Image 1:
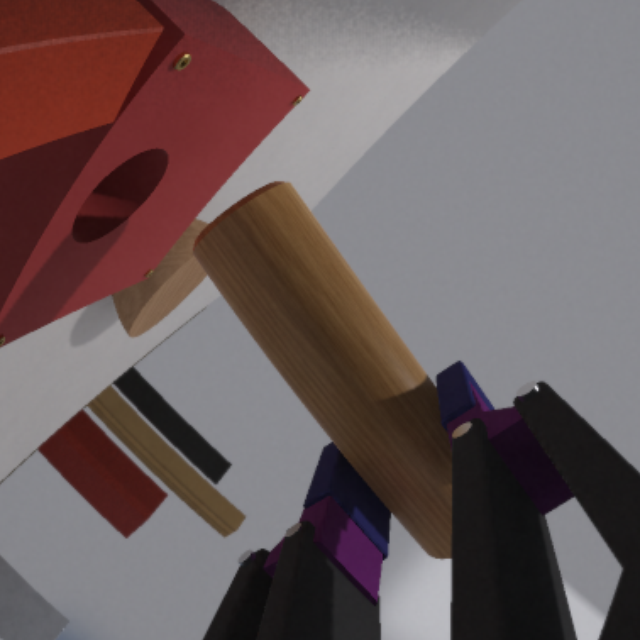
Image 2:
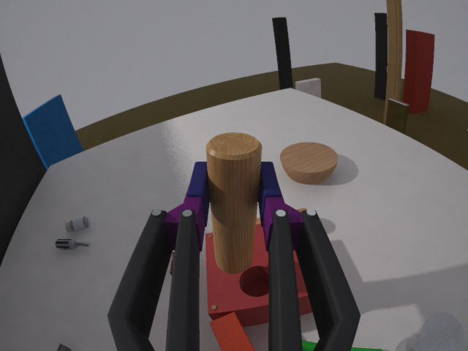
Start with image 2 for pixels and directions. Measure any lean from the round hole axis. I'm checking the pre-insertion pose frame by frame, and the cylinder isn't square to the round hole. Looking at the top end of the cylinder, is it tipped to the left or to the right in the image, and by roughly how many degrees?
To the right, about 9°
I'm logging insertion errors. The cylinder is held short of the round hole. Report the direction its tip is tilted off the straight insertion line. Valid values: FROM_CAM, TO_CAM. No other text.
FROM_CAM
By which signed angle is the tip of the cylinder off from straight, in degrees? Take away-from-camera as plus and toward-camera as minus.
+2°
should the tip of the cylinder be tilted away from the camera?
no
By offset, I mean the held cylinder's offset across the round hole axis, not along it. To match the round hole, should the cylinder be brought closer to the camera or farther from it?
Closer
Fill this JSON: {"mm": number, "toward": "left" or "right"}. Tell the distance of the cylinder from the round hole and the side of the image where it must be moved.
{"mm": 16, "toward": "right"}
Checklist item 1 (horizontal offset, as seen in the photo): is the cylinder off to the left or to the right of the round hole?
Left
